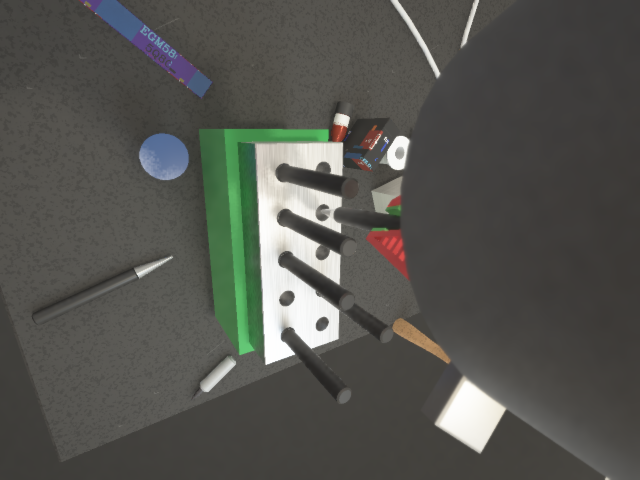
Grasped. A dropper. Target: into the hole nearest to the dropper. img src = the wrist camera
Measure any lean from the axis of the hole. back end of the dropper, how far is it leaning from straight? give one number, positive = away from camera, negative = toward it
-11°
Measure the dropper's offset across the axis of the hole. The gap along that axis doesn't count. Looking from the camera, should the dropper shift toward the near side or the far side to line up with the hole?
Far side
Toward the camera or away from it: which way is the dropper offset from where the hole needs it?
Toward
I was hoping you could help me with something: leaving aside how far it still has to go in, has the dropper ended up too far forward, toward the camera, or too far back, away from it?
forward
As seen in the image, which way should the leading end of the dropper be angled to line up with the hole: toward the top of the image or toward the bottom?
top
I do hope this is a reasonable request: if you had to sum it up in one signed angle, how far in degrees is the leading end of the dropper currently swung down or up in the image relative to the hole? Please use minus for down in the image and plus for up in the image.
-3°
